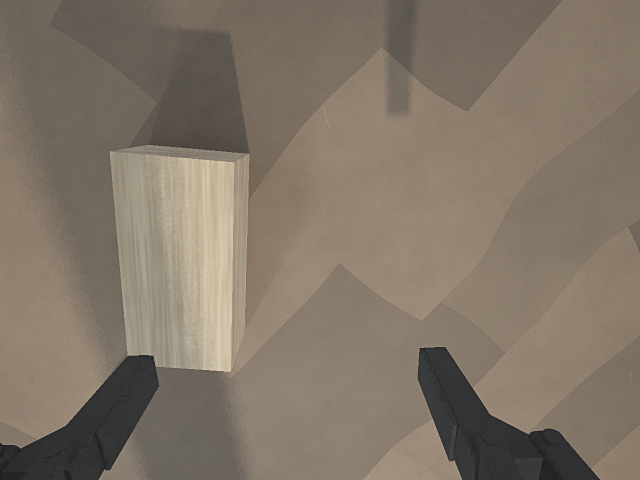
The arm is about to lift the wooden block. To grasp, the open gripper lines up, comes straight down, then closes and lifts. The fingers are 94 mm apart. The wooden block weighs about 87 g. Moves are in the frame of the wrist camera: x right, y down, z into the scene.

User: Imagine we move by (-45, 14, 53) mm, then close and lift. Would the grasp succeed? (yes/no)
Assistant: no

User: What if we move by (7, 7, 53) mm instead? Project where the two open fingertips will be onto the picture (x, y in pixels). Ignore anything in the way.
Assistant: (217, 347) and (405, 342)

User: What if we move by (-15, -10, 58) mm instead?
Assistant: (176, 312) and (358, 307)
